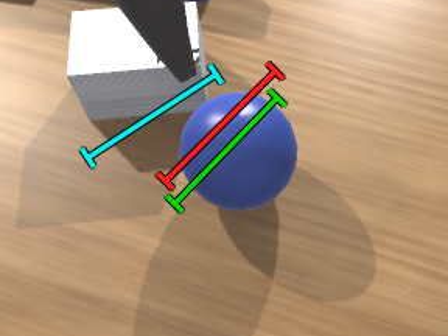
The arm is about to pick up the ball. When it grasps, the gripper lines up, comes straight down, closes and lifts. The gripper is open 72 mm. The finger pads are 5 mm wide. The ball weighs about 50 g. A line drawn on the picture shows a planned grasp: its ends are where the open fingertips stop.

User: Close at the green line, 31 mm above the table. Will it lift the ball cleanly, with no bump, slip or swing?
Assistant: Yes
